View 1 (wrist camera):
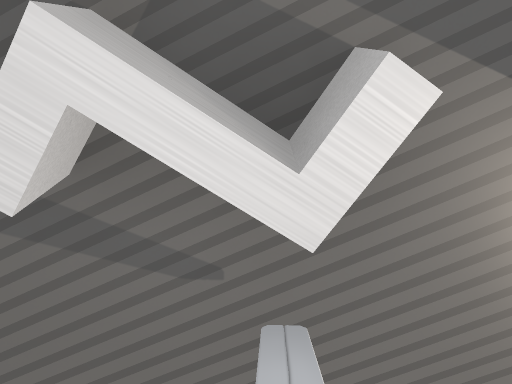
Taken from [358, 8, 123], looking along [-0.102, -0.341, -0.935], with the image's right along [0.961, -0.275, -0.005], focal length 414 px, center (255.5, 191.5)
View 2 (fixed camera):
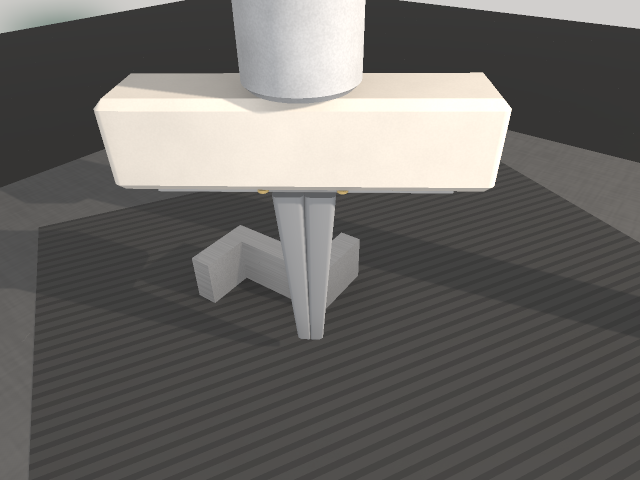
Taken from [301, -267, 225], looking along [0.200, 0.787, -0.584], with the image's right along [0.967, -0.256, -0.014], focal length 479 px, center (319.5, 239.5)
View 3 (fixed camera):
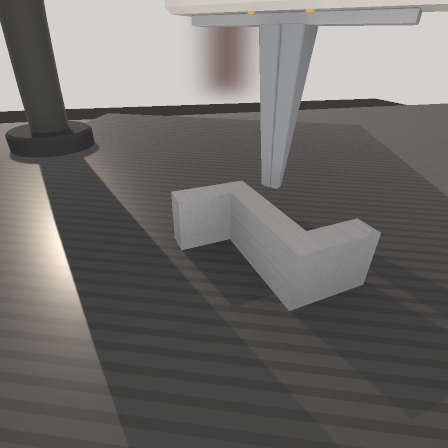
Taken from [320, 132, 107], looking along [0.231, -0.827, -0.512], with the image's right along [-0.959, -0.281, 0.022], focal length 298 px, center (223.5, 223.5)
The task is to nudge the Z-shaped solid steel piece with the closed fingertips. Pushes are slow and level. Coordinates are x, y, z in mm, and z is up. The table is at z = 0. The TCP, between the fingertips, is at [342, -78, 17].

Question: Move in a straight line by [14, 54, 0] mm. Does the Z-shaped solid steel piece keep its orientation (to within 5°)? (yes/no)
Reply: no

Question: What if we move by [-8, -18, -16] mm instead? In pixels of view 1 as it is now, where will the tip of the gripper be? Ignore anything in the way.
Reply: [272, 344]
